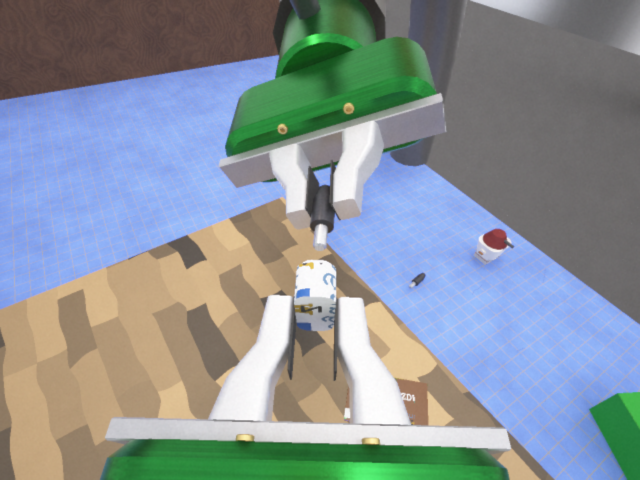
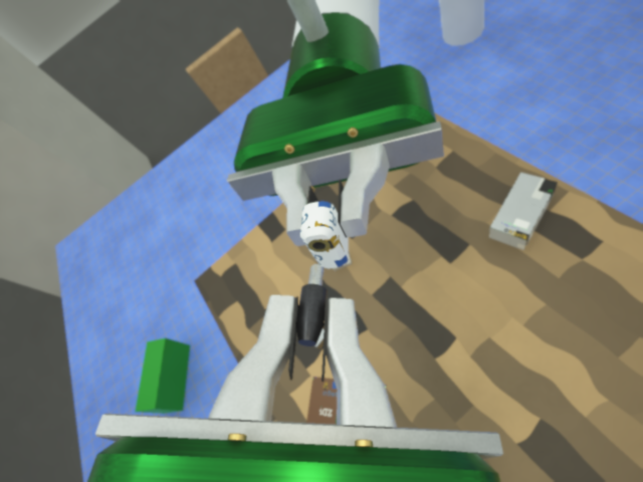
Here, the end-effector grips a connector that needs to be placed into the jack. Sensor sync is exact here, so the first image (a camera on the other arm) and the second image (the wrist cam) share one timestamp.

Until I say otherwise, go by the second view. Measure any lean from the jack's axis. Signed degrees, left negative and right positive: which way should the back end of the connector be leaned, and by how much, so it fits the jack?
+3°

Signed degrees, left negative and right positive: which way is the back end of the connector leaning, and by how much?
-3°
